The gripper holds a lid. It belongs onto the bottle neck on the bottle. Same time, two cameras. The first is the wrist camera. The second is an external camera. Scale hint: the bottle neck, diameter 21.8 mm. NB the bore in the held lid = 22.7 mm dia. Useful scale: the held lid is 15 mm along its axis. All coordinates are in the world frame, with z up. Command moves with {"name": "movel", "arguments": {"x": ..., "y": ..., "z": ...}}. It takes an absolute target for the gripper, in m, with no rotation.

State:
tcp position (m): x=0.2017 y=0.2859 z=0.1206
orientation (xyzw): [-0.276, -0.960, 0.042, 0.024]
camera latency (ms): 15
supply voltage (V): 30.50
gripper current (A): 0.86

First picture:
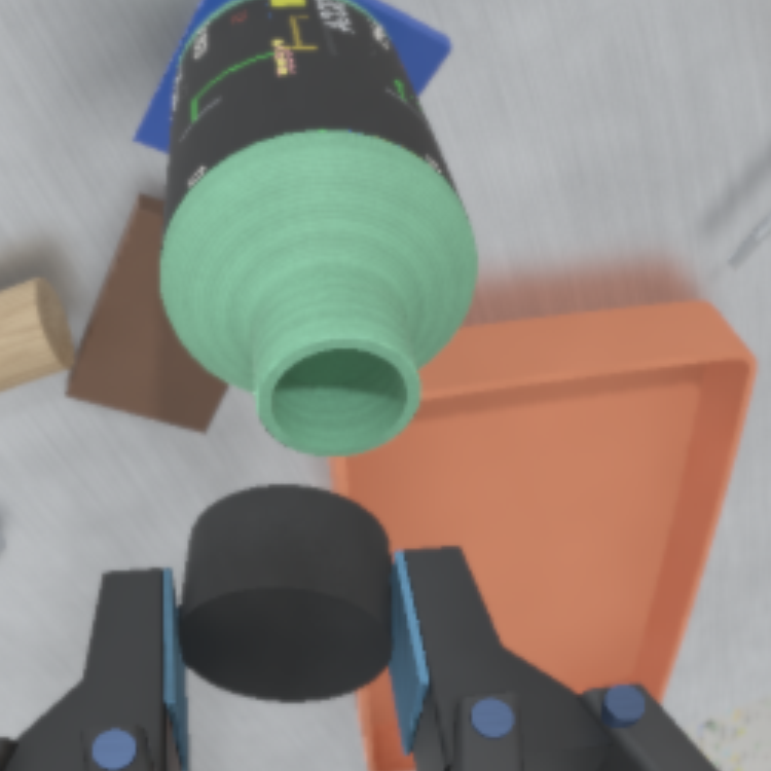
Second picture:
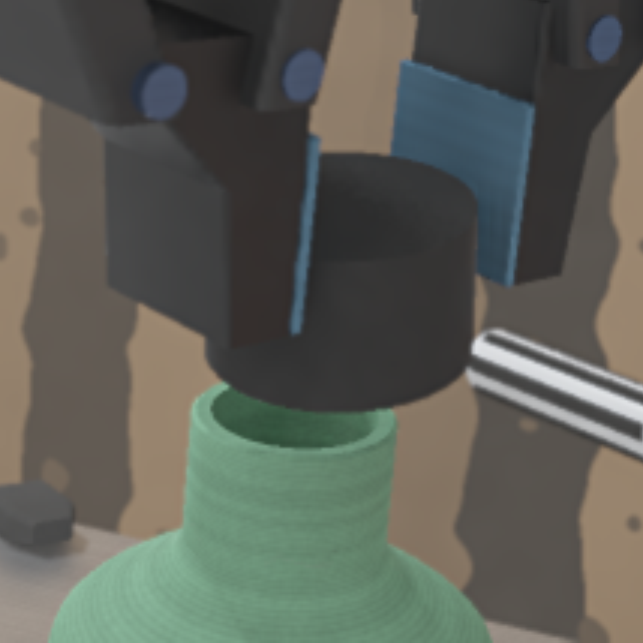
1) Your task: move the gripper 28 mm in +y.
{"name": "movel", "arguments": {"x": 0.2017, "y": 0.3139, "z": 0.1206}}
